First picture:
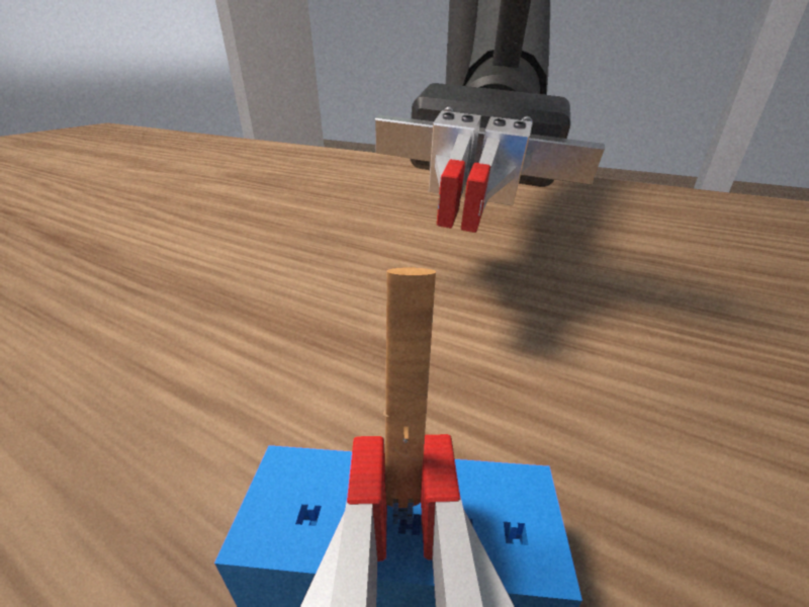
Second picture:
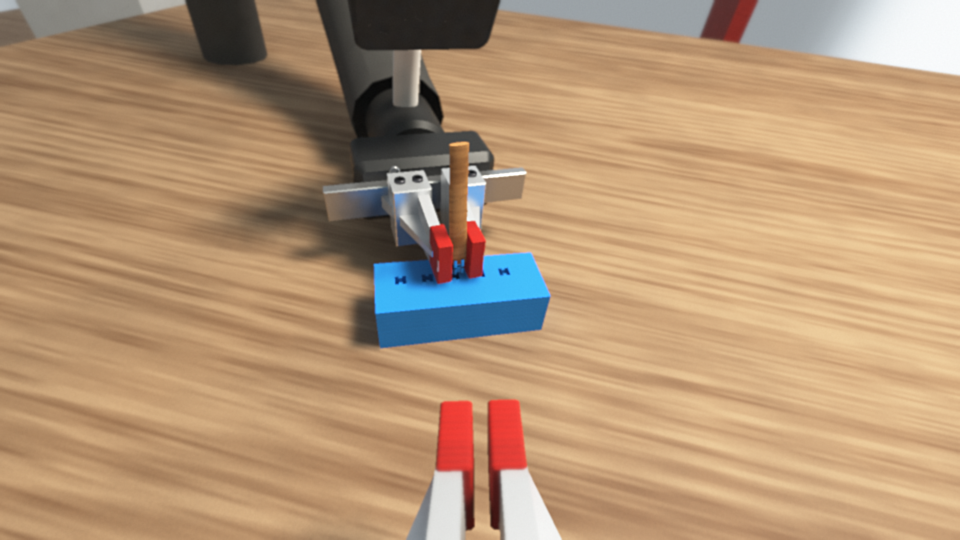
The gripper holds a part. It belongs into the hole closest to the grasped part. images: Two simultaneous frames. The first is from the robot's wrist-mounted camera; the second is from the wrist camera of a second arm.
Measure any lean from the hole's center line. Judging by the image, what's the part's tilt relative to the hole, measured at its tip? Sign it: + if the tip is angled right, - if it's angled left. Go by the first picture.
-2°
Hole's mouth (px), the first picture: (409, 523)
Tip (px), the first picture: (402, 515)
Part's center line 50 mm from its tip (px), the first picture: (409, 327)
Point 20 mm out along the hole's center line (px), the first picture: (409, 466)
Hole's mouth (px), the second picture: (453, 275)
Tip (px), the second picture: (457, 270)
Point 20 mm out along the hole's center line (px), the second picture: (455, 240)
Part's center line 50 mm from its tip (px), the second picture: (458, 168)
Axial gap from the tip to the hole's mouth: 3.0 mm
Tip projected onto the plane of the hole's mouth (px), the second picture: (457, 275)
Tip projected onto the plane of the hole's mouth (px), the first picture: (402, 522)
